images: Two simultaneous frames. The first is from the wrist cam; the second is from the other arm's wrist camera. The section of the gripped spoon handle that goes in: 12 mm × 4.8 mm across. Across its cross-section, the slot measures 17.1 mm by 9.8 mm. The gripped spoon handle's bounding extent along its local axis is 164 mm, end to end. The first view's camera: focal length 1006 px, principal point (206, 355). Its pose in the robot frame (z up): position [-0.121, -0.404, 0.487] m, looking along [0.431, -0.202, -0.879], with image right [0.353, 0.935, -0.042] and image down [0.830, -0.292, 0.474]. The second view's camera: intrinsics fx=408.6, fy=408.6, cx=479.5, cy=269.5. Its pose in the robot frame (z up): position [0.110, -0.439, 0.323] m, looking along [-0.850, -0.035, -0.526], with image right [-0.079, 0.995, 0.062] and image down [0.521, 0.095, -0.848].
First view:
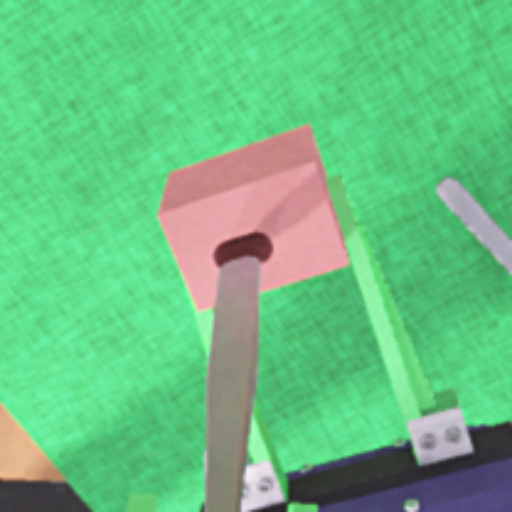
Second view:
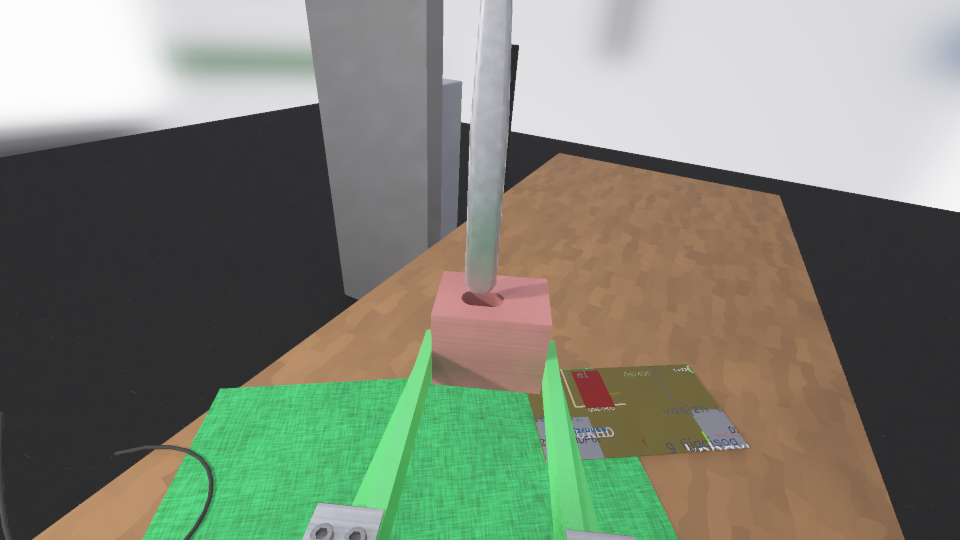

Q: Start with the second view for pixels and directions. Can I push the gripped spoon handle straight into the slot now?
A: Yes. It's lined up and straight, so guide it straight in.
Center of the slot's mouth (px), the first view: (243, 252)
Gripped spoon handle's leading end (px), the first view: (239, 263)
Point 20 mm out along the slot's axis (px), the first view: (241, 282)
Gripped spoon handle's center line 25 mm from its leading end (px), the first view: (236, 302)
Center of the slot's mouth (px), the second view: (483, 298)
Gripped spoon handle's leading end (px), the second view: (479, 291)
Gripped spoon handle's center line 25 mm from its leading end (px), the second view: (483, 233)
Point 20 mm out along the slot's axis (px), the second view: (485, 254)
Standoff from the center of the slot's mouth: 4.1 mm
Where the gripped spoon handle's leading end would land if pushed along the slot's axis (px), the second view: (479, 300)
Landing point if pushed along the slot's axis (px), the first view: (239, 257)
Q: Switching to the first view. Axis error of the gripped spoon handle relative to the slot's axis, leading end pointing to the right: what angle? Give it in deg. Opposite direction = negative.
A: 0
